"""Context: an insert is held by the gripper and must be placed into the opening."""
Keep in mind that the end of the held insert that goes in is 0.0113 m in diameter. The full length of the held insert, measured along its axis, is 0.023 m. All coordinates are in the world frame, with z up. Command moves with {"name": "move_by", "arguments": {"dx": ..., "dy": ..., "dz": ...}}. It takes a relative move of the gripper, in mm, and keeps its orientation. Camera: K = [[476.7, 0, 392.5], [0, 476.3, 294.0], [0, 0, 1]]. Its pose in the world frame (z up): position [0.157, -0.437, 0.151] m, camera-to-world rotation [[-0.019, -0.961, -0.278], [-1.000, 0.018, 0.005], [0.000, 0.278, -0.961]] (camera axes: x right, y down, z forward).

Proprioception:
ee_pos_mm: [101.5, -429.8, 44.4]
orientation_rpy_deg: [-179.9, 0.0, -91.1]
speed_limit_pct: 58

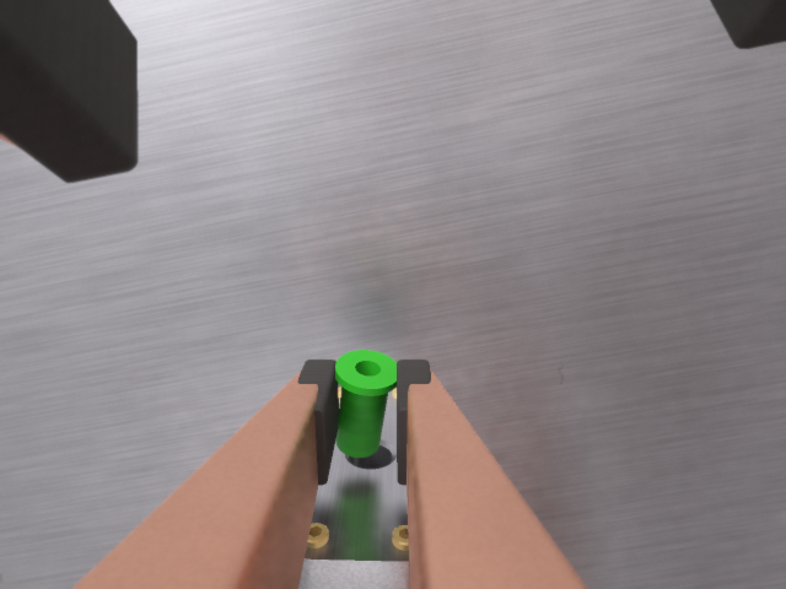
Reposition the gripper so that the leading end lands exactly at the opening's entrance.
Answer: {"name": "move_by", "arguments": {"dx": -7.1, "dy": -2.9, "dz": -5.1}}

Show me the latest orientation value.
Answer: [-179.9, 0.0, -91.1]
